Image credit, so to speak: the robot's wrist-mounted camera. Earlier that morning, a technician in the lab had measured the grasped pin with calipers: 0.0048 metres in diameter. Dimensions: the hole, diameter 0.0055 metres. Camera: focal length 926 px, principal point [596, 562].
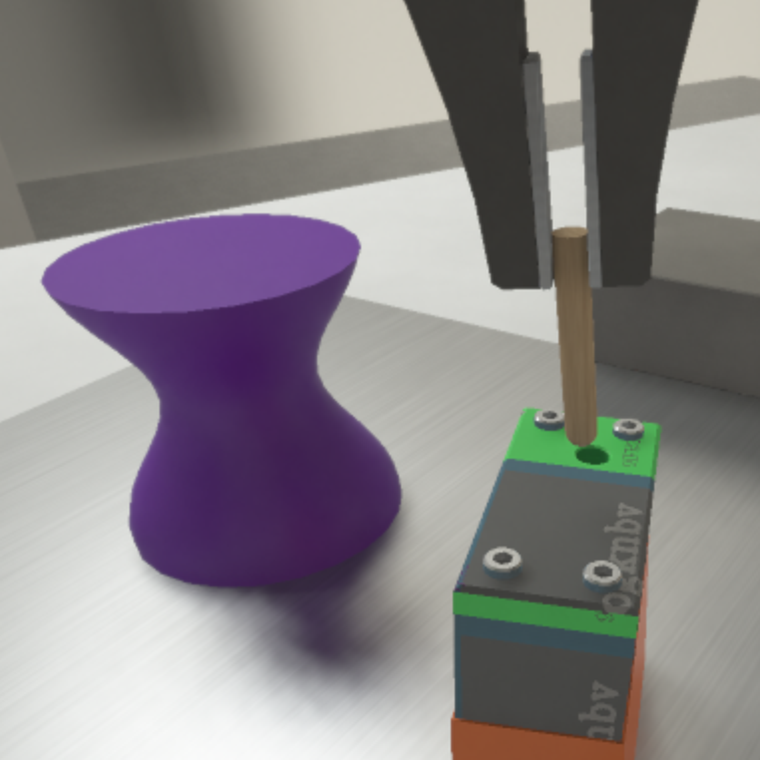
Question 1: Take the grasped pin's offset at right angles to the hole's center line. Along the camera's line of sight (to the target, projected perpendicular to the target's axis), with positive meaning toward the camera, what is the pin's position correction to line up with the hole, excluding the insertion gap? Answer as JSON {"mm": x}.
{"mm": -10.9}
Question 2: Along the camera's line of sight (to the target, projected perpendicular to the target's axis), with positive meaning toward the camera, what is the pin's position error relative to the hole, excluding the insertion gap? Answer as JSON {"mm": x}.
{"mm": 10.9}
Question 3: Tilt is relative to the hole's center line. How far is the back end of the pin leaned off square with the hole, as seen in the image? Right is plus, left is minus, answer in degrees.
-7°
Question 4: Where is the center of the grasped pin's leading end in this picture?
[582, 444]
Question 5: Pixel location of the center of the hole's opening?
[593, 454]
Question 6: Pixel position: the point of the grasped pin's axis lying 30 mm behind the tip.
[570, 240]
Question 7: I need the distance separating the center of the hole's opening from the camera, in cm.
15.2 cm
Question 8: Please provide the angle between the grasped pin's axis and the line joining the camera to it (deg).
61 deg
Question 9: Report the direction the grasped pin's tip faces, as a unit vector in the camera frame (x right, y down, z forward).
[0.04, 0.80, 0.59]
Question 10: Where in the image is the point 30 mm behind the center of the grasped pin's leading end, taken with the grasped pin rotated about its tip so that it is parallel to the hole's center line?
[598, 241]
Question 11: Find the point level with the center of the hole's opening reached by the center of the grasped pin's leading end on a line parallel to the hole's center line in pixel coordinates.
[578, 489]
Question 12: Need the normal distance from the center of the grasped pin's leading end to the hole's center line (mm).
11.0 mm
